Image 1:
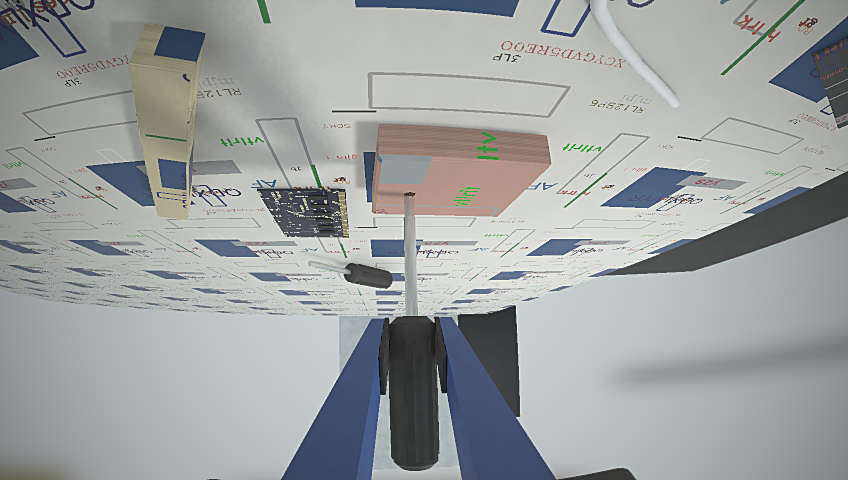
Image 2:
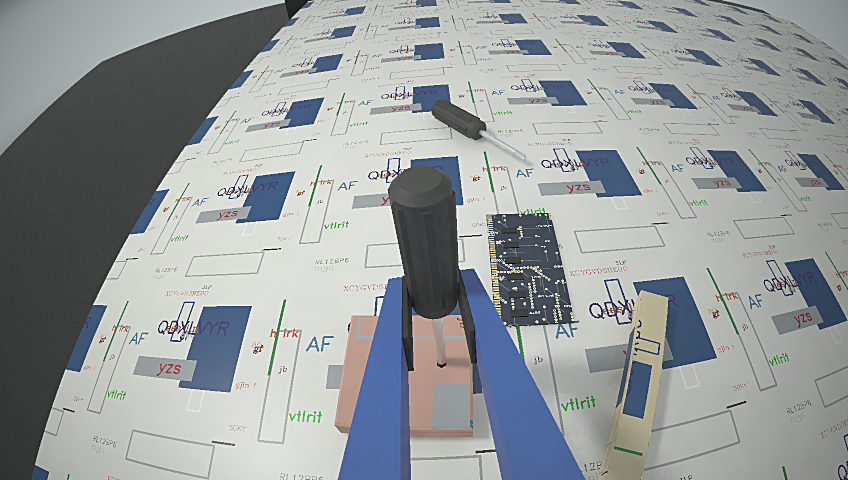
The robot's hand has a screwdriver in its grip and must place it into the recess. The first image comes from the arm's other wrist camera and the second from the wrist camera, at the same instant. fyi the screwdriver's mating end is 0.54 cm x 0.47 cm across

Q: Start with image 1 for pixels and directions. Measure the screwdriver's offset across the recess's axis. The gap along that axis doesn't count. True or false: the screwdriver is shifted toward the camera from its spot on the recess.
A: False
